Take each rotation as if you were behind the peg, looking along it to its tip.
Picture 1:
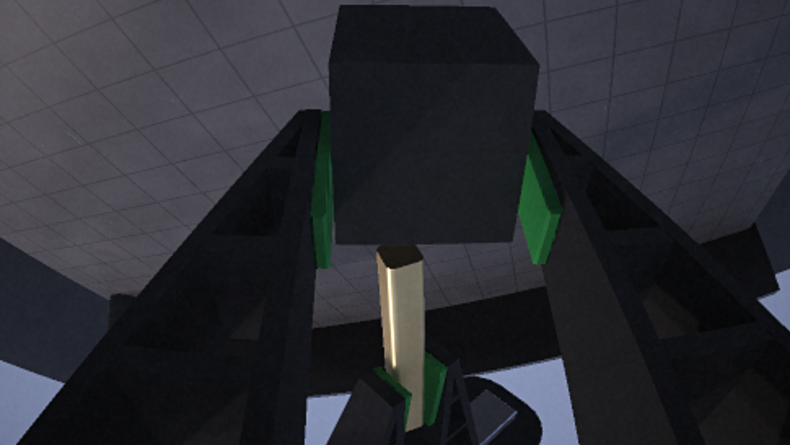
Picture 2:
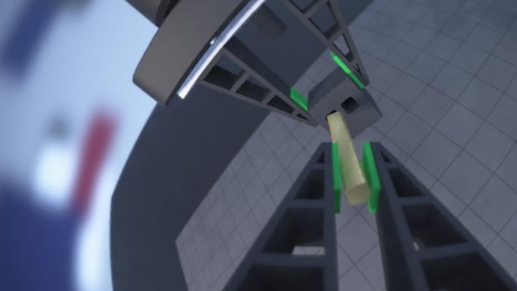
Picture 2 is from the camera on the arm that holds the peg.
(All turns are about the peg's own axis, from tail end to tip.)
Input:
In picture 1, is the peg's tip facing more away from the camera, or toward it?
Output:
Toward

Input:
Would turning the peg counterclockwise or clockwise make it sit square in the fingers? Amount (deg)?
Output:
Clockwise, 22.3 degrees
